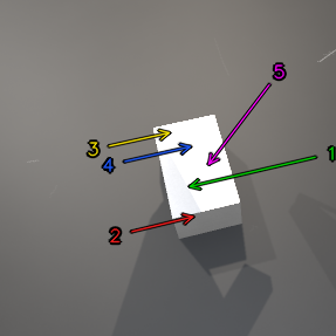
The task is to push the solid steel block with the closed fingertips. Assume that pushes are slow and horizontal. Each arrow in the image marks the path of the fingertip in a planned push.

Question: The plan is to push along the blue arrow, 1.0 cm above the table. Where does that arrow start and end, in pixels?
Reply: From [124, 161] to [190, 146]

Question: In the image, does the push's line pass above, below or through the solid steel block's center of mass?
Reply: Above it

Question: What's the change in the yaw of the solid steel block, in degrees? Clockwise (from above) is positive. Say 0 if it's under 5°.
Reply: 35
